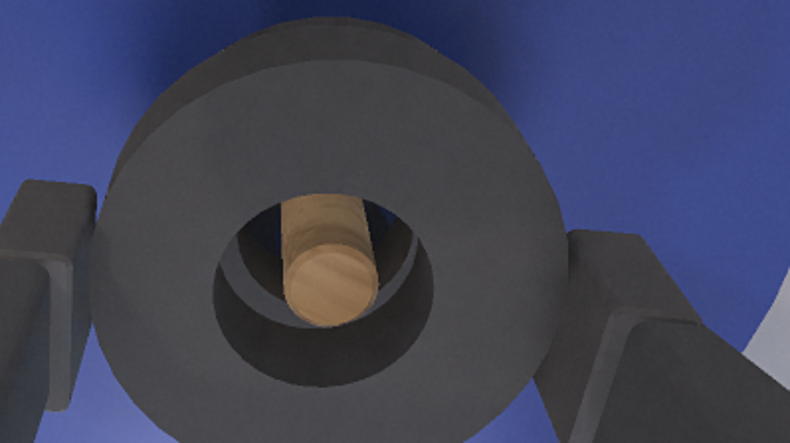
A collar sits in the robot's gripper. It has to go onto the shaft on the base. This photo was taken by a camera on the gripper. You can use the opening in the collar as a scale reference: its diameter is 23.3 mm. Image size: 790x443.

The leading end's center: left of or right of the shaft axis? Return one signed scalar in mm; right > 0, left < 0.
-1.1

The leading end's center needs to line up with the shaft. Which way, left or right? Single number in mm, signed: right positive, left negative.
1.1

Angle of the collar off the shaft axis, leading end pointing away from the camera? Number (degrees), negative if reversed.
0

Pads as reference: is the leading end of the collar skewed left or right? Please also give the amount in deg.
0°

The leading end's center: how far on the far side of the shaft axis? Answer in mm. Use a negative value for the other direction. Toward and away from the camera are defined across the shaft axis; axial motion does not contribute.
-6.5

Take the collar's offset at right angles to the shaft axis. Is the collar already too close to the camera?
Yes
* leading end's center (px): (316, 242)
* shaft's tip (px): (331, 289)
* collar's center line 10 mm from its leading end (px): (320, 281)
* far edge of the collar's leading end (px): (336, 418)
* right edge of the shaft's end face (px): (372, 284)
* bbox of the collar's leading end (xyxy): [103, 24, 538, 418]
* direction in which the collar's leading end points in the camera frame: [0.08, -0.51, 0.86]
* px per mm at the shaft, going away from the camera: 7.4
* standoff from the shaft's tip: 0.1 mm
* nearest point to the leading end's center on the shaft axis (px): (331, 290)
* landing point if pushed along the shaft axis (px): (316, 241)
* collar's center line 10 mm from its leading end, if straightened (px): (320, 281)
